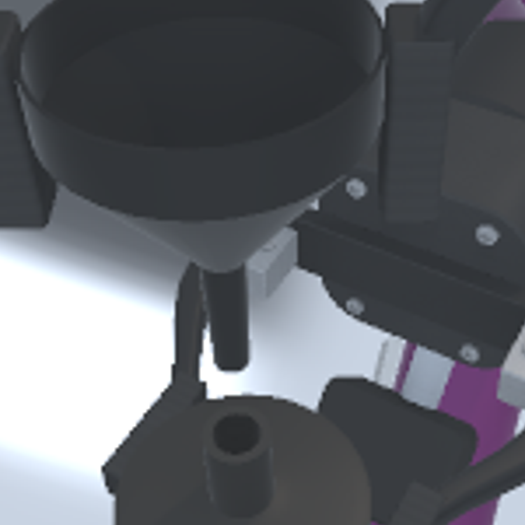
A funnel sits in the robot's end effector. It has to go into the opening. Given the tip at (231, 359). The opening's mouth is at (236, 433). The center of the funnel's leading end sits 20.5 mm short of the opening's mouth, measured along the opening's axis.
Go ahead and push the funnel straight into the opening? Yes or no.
Yes. It's lined up and straight, so slide it straight in.

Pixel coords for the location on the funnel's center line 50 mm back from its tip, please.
(209, 116)

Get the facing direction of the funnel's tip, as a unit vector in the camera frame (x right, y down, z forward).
[0.02, 0.76, 0.65]

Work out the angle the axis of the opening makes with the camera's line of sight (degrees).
36°

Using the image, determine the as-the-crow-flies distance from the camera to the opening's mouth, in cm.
18.3 cm

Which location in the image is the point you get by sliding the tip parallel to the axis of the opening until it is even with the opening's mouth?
(238, 433)

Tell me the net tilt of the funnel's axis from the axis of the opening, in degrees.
0°
